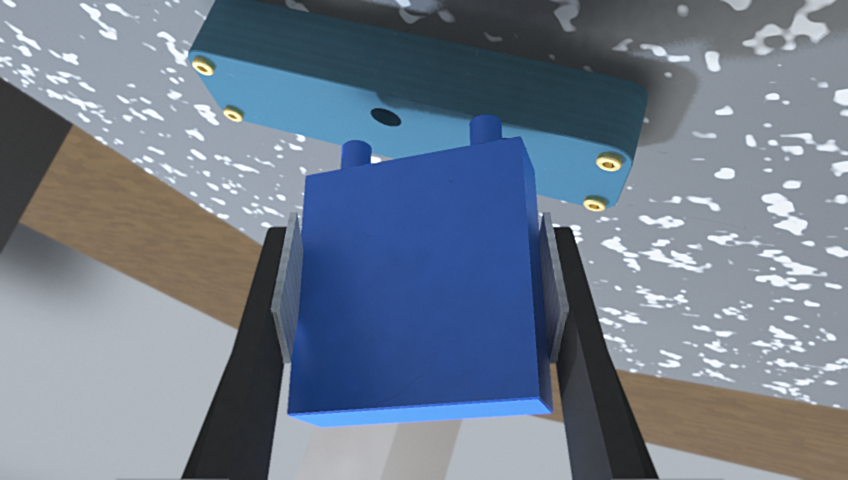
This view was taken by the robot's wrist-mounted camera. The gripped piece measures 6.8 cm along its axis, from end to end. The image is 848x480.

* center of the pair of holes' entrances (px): (446, 132)
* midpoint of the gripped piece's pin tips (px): (419, 134)
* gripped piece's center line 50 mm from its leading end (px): (419, 330)
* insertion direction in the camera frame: [0.31, -0.89, 0.33]
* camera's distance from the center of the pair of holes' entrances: 18.2 cm
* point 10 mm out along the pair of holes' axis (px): (435, 165)
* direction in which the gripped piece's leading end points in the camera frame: [0.00, -0.91, 0.42]
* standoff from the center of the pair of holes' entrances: 6.5 mm
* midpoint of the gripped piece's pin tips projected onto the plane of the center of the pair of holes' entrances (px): (427, 112)
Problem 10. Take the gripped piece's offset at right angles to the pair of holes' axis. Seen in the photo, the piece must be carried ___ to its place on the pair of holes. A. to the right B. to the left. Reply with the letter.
A
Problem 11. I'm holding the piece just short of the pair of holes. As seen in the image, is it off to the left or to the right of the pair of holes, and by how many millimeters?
To the left, 6.4 mm
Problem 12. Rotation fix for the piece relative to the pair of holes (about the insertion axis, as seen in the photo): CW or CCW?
CW
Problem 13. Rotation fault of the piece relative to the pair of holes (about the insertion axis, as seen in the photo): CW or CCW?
CCW
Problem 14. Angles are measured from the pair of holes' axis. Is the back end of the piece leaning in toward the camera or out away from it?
toward
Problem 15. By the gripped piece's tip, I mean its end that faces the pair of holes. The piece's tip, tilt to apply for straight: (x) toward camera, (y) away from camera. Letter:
x
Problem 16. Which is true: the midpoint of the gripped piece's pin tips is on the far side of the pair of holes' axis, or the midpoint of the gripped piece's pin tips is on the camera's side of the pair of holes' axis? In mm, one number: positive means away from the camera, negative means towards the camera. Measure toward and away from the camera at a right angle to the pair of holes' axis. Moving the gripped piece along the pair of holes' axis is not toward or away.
-6.0
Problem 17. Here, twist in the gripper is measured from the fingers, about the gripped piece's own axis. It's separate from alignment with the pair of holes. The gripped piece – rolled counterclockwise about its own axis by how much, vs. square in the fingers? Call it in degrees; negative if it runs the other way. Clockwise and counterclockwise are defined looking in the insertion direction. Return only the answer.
19
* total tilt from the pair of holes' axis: 18 degrees
